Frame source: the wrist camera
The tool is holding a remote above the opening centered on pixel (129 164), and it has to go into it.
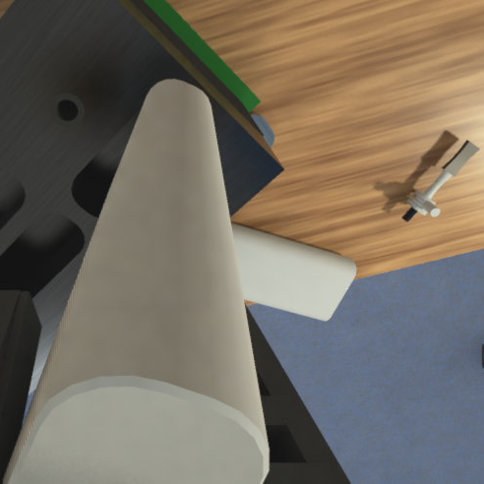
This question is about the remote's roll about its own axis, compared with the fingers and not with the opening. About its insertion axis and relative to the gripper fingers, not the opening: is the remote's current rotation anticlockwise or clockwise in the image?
clockwise
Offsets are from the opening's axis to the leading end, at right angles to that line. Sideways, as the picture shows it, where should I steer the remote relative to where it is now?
Further left
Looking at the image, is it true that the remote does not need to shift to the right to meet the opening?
Yes
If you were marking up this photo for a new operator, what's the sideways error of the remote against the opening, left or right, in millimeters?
Right, 9 mm
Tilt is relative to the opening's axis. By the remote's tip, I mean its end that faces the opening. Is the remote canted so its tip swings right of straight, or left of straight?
Right
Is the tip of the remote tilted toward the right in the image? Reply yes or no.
yes
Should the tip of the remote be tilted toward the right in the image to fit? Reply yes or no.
no
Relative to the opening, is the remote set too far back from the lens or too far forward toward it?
Too far forward toward the lens, 13 mm.
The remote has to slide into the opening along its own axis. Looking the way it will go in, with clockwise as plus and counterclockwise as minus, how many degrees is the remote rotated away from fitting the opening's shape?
-22°
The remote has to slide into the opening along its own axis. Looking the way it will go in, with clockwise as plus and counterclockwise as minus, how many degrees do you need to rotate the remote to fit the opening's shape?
+22°
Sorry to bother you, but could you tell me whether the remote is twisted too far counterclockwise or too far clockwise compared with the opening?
Counterclockwise
